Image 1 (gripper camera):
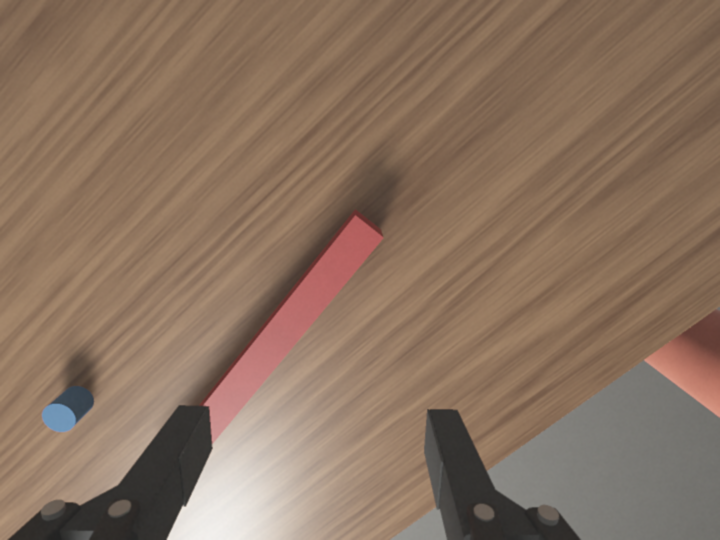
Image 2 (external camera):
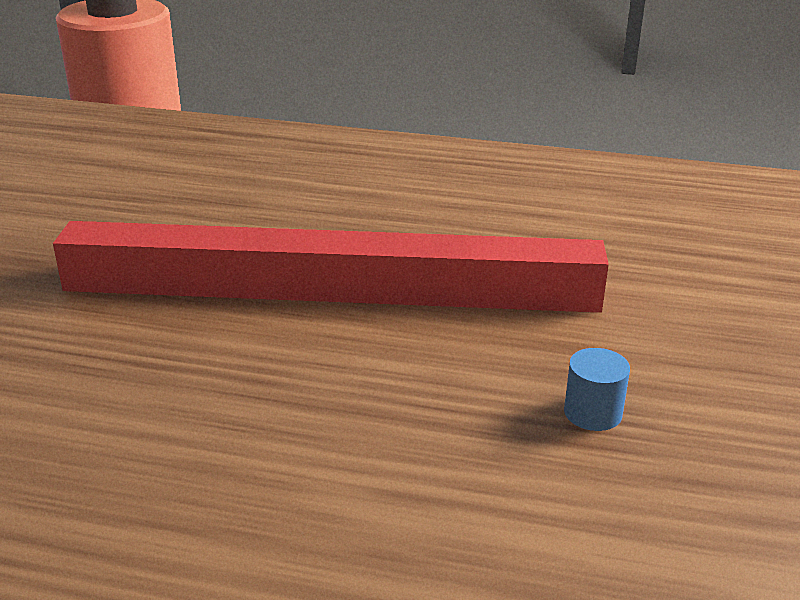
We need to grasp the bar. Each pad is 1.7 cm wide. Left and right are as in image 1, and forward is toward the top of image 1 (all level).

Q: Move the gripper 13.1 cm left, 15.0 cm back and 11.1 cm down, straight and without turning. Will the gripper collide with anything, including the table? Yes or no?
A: No
